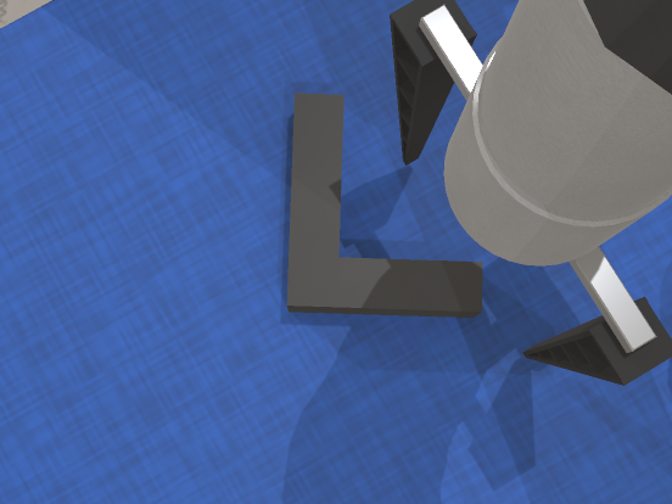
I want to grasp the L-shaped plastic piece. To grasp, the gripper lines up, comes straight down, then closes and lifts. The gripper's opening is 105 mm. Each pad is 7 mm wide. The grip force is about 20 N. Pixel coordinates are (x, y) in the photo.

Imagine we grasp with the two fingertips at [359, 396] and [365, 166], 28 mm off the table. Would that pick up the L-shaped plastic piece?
No
